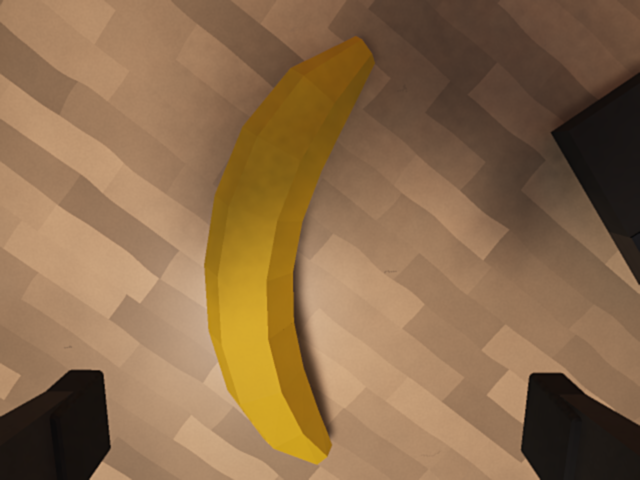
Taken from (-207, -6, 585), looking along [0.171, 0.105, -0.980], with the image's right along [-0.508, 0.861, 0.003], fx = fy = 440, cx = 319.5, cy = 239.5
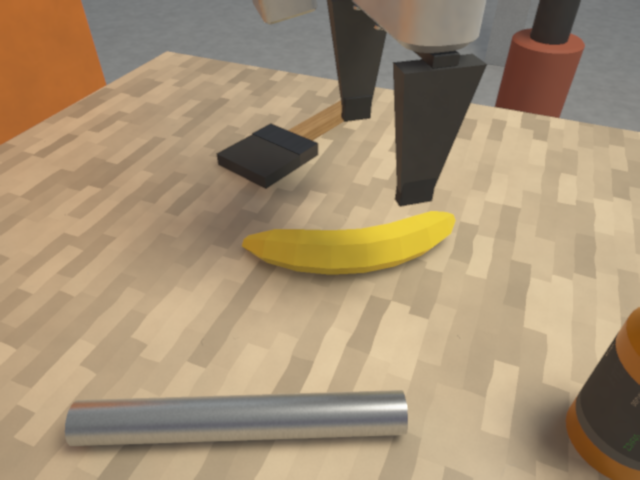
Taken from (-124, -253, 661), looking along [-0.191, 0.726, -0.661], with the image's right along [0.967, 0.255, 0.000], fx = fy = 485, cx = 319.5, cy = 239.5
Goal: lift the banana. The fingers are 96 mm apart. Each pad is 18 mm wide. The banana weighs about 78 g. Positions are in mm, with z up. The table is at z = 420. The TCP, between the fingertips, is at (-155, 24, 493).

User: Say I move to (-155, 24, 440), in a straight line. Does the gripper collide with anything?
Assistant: No.

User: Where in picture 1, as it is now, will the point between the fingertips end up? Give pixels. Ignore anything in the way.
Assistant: (317, 322)

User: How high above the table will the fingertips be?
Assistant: 20 mm
